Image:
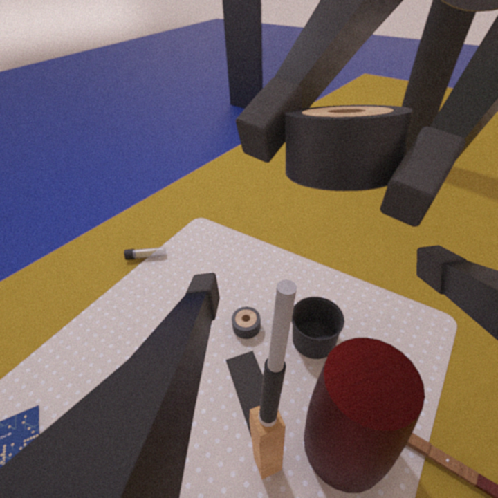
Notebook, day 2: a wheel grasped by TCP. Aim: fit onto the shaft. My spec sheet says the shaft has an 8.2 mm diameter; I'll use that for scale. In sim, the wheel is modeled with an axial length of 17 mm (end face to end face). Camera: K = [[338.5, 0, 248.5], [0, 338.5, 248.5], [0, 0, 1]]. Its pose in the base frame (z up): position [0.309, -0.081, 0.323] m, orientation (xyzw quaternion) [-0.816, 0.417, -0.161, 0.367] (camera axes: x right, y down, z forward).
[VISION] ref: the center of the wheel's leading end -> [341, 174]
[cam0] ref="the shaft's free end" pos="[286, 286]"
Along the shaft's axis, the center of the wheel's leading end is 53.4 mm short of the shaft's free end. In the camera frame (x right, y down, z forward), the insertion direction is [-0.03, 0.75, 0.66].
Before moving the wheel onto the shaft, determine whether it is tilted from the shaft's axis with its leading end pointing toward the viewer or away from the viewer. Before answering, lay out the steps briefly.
If it were straight, the wheel would be seen about 63° from end-on
It's seen about 75° from end-on
Its rear end leans 75 - 63 = 12° away from the viewer, so its leading end points toward the viewer
Answer: Toward
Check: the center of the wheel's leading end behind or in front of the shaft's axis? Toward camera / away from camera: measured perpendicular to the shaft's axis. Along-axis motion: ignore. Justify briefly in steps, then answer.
Leading end at [341, 174], shaft at [286, 286]
Gap along the axis ≈ 53.4 mm
Pushed straight on, it lands at [313, 297]
Its miss has a component of 5.3 px toward the viewer
Scale that way ≈ 1.87 px/mm
Offset = 5.3 / 1.87 = 2.8 mm
Answer: In front
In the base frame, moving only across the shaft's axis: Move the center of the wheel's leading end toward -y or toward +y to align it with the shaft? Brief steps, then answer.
Move to the right ≈ -10.8 mm, along [0.38, -0.92, -0.06]
Move away from the viewer ≈ 2.8 mm, along [0.92, 0.39, -0.04]
y: -10.8 × -0.92 + 2.8 × 0.39 = 11.0 mm
Answer: +y
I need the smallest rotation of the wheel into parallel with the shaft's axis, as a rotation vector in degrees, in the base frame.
[12, -8, -1]
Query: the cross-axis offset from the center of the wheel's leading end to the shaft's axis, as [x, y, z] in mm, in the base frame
[-1.6, 11.1, 0.5]
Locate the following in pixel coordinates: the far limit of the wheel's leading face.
[342, 161]
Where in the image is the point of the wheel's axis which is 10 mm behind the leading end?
[344, 138]
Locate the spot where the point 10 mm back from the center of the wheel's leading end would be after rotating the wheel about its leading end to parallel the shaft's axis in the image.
[349, 141]
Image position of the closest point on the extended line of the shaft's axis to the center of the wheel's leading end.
[304, 164]
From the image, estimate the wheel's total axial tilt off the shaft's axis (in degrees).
14
